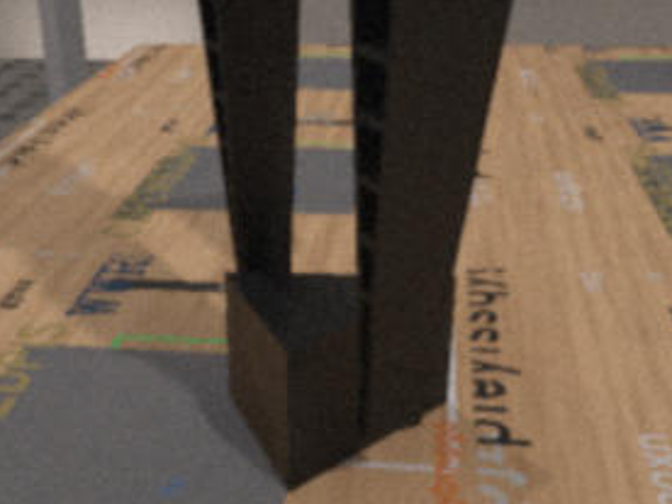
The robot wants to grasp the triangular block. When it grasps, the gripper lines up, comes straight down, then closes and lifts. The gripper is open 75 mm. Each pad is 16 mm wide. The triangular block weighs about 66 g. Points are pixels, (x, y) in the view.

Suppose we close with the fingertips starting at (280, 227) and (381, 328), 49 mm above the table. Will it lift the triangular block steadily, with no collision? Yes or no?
No
